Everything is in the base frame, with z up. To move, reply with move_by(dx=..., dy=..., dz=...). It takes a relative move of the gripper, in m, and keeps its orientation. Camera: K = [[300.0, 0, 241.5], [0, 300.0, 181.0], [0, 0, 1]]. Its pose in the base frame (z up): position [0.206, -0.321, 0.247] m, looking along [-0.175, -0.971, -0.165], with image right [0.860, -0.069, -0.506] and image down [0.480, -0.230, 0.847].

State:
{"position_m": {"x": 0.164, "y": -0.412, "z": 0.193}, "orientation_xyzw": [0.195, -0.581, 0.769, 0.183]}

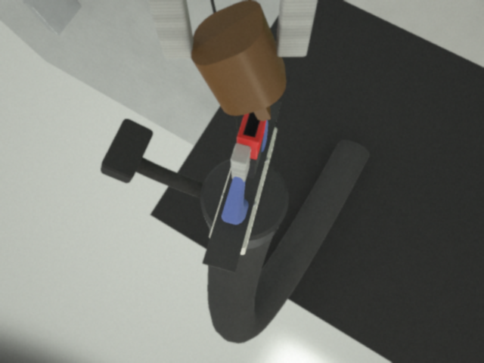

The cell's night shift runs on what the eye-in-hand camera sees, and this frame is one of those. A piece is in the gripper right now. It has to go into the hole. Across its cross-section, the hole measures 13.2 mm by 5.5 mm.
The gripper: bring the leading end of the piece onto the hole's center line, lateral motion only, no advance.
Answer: move_by(dx=-0.006, dy=0.000, dz=0.001)
